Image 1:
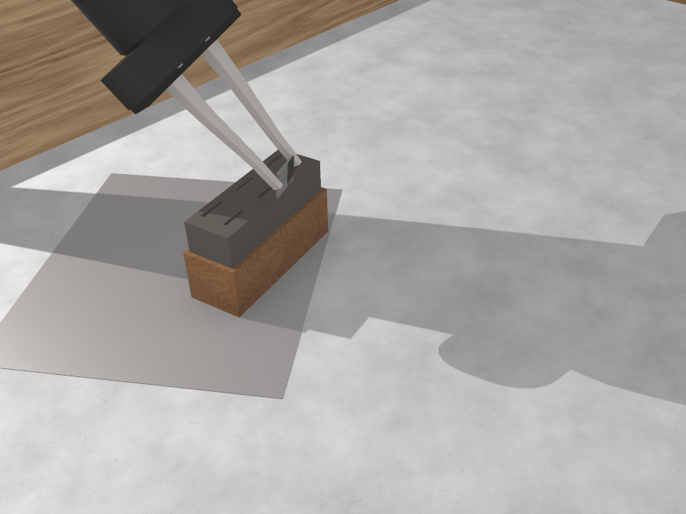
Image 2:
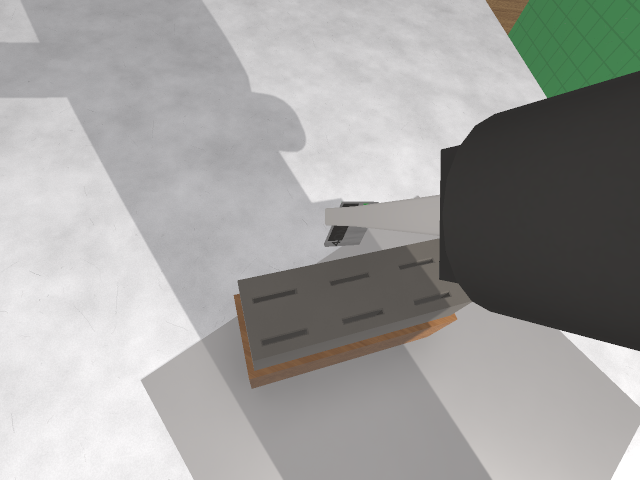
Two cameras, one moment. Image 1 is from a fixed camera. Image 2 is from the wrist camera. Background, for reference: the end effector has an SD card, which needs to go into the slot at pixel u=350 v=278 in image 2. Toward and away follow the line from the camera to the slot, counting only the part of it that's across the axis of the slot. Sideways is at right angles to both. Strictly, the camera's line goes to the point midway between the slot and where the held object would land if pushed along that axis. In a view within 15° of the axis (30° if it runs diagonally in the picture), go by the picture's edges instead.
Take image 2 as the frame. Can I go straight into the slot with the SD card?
Not yet. Tilt the SD card's top 21 degrees toward the camera, pivoting on its lower end. Shift the SD card 13.3 mm right and 13.8 mm toward the camera. Then guide it straight in.

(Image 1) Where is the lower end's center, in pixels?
x=284, y=188

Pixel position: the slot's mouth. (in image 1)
x=266, y=190

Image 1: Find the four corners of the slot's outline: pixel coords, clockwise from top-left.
x=256, y=196, x=273, y=183, x=275, y=184, x=259, y=197

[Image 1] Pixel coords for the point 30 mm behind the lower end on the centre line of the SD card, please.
x=285, y=166

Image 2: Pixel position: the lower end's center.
x=341, y=244

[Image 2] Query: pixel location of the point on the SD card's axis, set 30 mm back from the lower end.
x=360, y=205

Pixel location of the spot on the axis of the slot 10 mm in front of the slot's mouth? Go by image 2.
x=354, y=271

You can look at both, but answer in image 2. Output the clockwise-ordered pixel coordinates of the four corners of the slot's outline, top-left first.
x=330, y=281, x=368, y=272, x=369, y=276, x=331, y=284

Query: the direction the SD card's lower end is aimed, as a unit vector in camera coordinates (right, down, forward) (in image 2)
[-0.30, 0.72, 0.62]

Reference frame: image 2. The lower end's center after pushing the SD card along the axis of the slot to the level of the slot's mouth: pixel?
x=339, y=250

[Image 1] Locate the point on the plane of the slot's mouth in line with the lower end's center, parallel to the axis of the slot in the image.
x=285, y=196

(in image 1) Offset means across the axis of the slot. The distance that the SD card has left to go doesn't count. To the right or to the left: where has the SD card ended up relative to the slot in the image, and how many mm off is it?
To the right, 15.5 mm

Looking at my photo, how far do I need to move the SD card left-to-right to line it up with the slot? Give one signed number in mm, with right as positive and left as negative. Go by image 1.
-15.5 mm
